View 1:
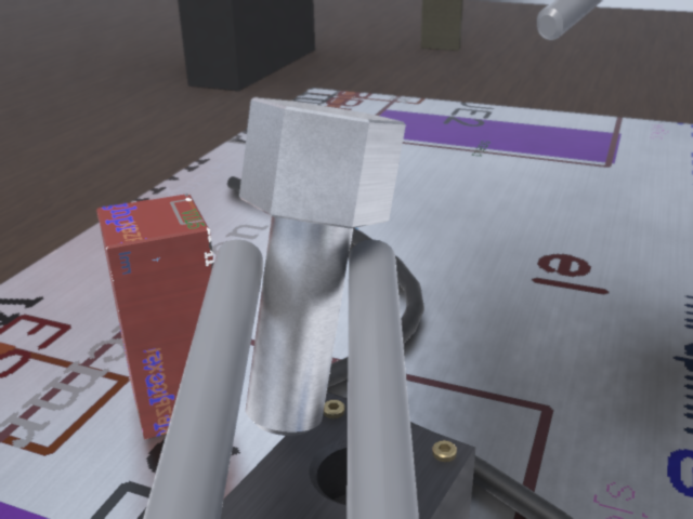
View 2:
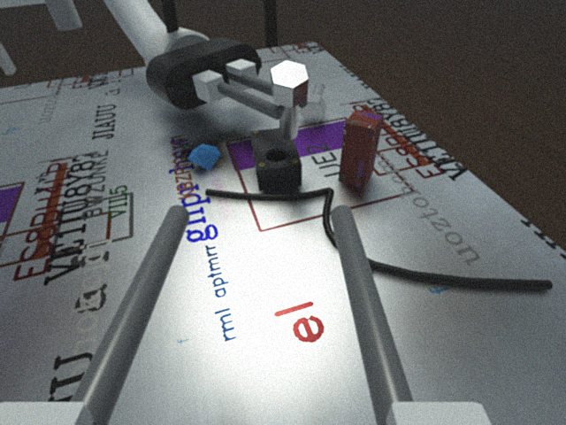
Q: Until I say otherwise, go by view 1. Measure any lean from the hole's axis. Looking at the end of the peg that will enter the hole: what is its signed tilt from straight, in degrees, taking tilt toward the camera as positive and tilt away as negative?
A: 14°
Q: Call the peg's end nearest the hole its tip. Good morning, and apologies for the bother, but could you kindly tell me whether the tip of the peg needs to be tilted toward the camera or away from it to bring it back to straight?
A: Away
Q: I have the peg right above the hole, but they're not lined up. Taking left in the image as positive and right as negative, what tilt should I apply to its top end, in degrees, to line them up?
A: 11°
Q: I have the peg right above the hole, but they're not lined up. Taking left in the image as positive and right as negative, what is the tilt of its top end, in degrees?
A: -11°
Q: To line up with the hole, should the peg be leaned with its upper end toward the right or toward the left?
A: Its upper end should be leaned toward the left.
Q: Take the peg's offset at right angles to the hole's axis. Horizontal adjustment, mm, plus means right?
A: 15.9 mm
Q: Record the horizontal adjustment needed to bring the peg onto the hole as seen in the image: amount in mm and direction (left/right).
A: 15.9 mm right
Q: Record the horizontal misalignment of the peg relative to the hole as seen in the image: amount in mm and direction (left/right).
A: 15.9 mm left
